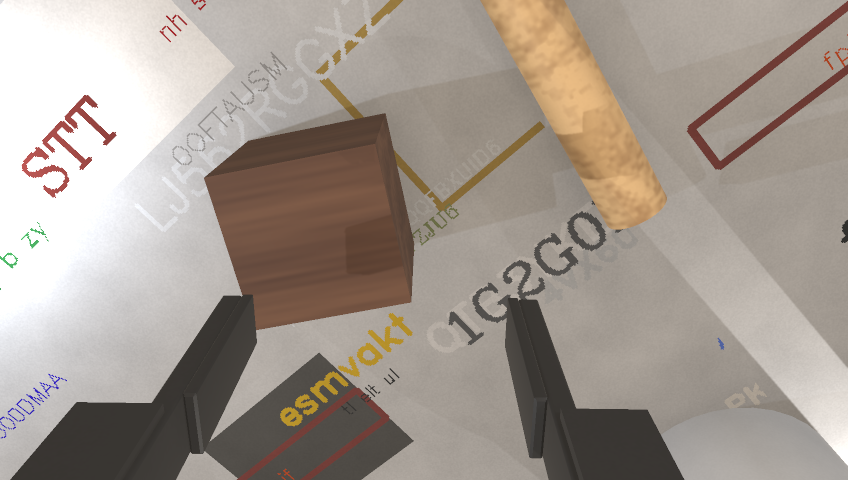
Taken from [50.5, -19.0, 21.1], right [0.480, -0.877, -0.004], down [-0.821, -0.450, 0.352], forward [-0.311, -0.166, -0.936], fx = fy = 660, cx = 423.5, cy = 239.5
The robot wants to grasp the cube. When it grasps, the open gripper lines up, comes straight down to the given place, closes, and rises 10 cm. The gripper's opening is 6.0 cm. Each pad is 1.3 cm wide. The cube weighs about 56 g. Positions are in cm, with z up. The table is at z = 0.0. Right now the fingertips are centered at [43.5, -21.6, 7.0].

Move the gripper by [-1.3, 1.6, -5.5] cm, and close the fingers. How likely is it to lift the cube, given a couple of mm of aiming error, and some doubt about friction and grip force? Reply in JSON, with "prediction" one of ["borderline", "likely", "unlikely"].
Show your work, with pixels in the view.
Open fingertips: [236, 248] and [424, 251]
Their height above the table: 1.5 cm
Way in: clear.
The fingers overlap it by 3.1 cm from their tips.
Width at the pads: 4.7 cm
Once gripped, the pads press on it about 5° from head-on.
Weight: about 56 g
Center of mass: [323, 215], 1.6 cm horizontally from the middle of where it's gripped
The pads can hold that.
Answer: {"prediction": "likely"}
